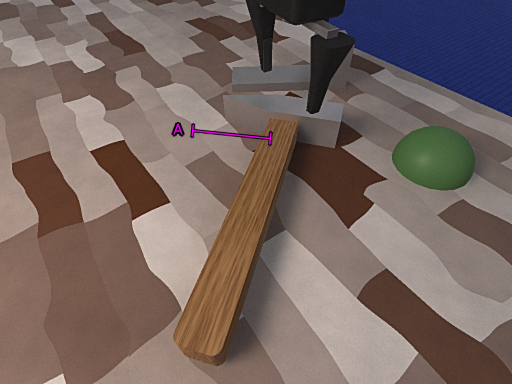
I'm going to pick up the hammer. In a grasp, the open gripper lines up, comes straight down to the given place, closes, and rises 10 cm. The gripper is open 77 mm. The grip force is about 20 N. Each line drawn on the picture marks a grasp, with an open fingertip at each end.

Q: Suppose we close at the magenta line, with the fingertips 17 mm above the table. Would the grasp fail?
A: Yes

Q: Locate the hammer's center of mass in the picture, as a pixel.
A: (287, 126)
